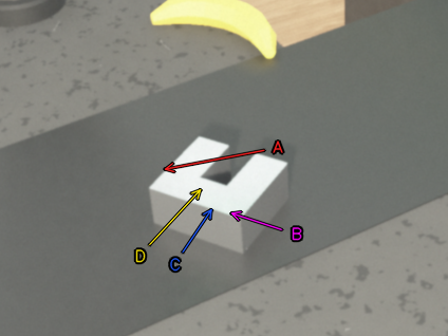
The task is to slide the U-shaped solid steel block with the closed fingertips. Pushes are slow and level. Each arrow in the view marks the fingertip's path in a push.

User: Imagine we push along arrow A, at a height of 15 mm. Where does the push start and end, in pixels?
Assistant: From (264, 150) to (165, 169)

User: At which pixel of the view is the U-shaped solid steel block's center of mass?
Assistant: (218, 195)

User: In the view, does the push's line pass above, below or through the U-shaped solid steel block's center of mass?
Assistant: Above it

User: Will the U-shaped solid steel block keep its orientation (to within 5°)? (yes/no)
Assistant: no
